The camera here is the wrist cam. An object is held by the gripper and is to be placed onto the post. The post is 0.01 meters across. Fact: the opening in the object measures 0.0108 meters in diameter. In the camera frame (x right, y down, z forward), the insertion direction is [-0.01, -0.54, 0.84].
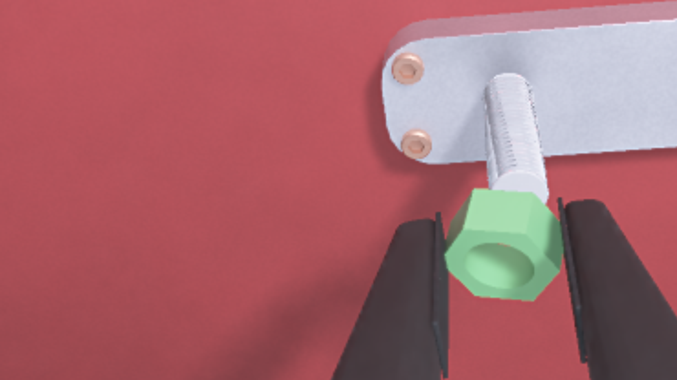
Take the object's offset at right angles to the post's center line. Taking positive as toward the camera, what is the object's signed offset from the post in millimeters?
+1 mm
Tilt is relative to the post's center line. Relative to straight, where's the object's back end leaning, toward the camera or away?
It's leaning away from the camera.
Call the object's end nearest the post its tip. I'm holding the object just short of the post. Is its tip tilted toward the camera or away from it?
Toward the camera.
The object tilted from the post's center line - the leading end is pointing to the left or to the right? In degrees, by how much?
right, 13.7 deg
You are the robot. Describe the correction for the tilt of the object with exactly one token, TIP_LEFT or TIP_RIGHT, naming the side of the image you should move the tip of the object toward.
TIP_LEFT
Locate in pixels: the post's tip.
x=519, y=195
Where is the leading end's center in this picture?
x=508, y=224
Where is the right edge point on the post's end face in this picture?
x=548, y=192
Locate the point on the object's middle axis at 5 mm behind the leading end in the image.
x=503, y=248
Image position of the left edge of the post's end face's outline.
x=490, y=198
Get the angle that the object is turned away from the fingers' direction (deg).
20.5 deg
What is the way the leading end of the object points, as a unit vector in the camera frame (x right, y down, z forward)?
[0.20, -0.72, 0.66]
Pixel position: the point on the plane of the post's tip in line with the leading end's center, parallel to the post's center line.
x=505, y=193
